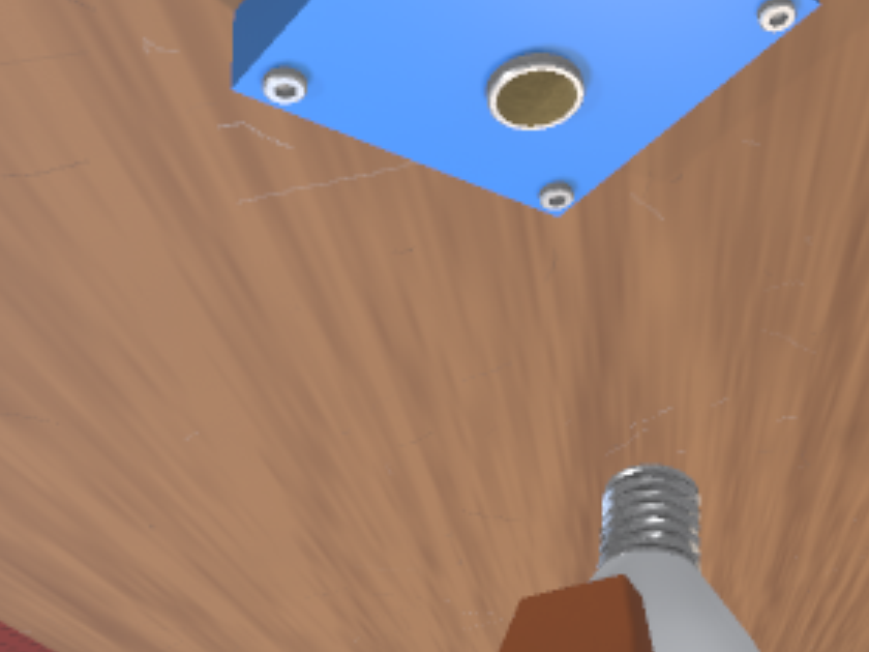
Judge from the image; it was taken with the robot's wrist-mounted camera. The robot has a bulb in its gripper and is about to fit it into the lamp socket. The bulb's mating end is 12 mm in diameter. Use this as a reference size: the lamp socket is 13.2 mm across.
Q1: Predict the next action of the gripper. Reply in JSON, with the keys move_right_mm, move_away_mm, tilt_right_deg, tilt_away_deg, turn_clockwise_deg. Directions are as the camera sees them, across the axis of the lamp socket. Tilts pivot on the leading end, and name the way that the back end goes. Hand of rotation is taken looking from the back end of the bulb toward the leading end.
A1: {"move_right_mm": -4.2, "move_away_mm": 1.4, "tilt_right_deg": 12, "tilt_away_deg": 17, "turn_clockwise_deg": 0}

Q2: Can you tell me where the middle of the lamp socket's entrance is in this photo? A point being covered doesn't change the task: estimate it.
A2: [537, 99]

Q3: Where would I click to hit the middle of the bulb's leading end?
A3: [651, 492]

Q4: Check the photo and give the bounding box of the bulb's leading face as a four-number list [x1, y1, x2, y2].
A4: [604, 462, 698, 520]

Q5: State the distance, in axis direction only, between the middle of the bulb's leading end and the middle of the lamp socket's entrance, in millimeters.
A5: 68.1 mm

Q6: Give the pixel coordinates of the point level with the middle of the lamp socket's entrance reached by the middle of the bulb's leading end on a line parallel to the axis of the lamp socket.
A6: [561, 88]

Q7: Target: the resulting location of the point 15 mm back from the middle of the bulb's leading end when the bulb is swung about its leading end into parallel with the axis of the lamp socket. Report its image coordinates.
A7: [679, 618]
